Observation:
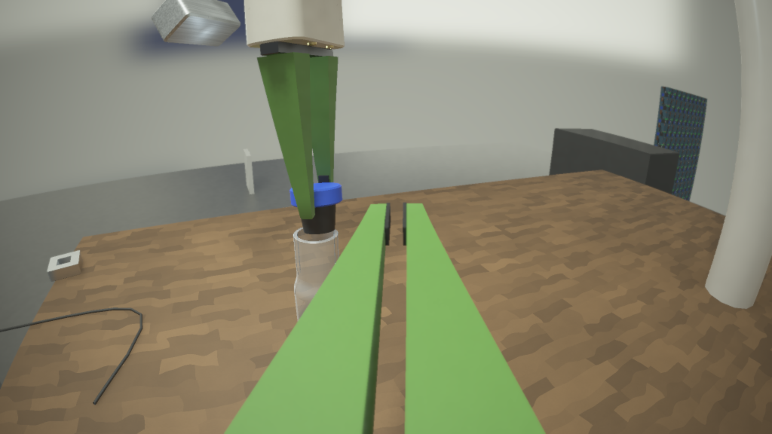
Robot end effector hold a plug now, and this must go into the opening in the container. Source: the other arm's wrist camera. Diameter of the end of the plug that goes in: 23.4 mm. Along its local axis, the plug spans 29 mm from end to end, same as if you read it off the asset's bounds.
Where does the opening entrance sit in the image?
(315, 233)
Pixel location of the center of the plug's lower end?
(319, 230)
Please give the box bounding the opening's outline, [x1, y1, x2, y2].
[296, 226, 334, 241]
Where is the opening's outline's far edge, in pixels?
(315, 226)
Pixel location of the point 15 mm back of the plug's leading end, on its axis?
(317, 207)
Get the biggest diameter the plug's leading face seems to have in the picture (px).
31
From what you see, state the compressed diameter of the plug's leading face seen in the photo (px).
8
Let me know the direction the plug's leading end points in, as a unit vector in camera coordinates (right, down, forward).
[0.05, 0.97, 0.22]
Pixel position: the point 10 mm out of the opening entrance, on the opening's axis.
(314, 218)
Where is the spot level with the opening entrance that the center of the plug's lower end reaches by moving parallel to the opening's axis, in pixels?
(319, 232)
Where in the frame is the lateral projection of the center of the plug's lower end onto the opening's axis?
(315, 230)
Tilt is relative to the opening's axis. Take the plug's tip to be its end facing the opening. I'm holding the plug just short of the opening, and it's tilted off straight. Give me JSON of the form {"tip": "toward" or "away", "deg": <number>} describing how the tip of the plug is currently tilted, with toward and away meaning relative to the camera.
{"tip": "toward", "deg": 9}
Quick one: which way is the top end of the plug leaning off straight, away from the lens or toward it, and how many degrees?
Away from the lens, 9°
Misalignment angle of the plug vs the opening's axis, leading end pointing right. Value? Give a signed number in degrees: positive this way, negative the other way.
2
